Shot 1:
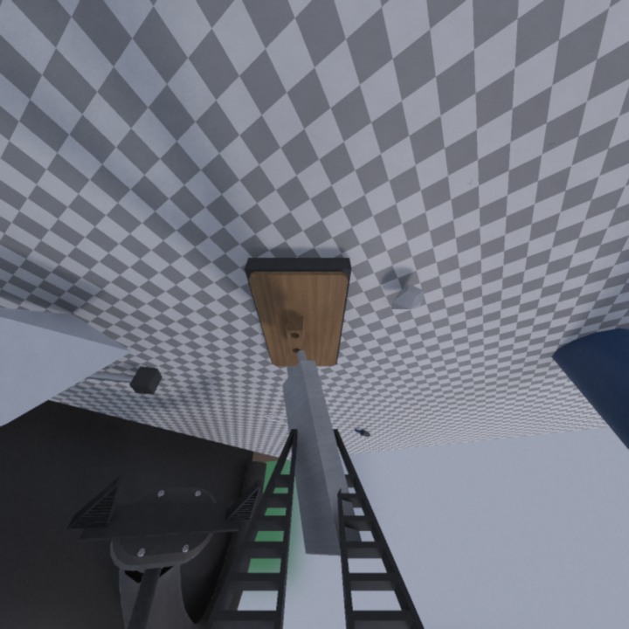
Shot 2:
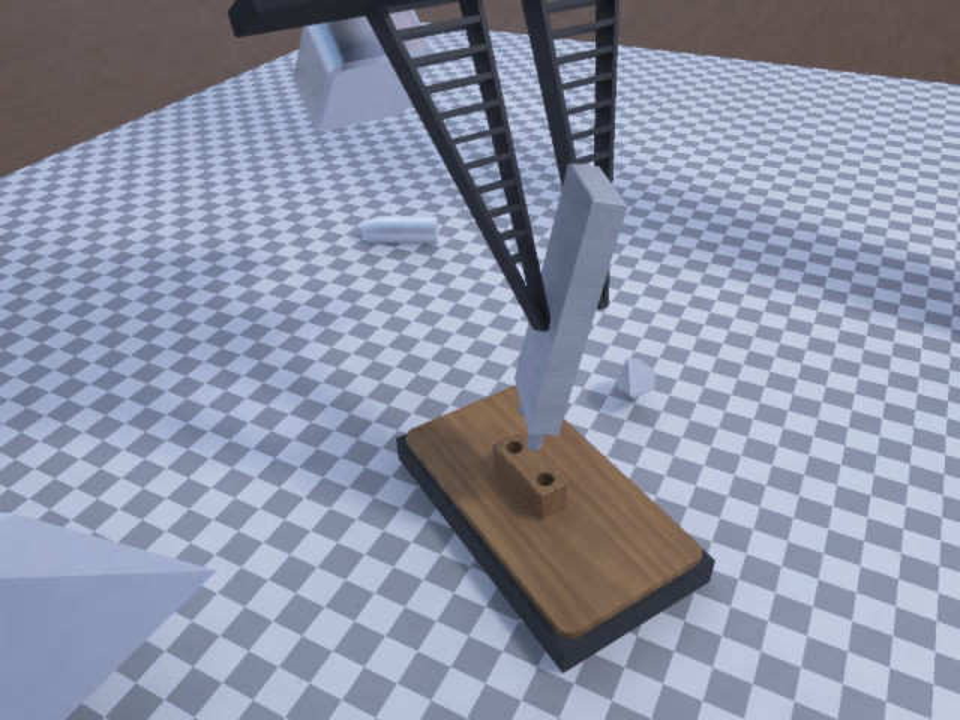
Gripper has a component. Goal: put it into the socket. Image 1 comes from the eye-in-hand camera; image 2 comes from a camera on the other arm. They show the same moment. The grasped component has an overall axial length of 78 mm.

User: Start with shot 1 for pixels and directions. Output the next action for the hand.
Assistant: Swing the component's rear end 13° left, pivoting on its tip. Twist it 26° counterclockwise, as seen from its rear end. Shift the component 2 mm to the far side. Then push it straight in.

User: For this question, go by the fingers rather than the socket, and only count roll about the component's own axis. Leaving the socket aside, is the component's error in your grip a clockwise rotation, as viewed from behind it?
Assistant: Yes

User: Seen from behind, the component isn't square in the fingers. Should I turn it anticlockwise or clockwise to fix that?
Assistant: anticlockwise

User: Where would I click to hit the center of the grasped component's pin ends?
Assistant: [295, 359]

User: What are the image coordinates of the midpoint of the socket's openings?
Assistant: [295, 343]

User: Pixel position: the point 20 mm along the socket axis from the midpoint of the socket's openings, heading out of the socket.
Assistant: [293, 373]

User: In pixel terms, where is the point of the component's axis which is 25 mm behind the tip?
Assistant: [303, 402]

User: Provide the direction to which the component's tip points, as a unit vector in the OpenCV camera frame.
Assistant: [-0.22, -0.74, 0.63]

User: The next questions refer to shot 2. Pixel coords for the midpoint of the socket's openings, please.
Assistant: [529, 462]

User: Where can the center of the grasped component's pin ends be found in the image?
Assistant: [528, 429]

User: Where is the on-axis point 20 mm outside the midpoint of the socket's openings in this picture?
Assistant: [530, 414]

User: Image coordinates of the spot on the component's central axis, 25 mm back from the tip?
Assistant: [547, 360]

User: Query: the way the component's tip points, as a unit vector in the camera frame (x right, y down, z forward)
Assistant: [-0.18, 0.83, 0.52]

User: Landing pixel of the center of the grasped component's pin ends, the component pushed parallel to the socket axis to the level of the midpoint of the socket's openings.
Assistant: [527, 458]

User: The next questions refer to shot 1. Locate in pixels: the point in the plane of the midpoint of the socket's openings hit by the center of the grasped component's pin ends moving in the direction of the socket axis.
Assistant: [296, 342]

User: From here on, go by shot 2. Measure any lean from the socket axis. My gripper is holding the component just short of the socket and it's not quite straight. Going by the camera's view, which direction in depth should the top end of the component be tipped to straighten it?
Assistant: Toward the camera

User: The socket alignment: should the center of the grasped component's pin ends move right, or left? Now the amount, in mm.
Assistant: 0 mm
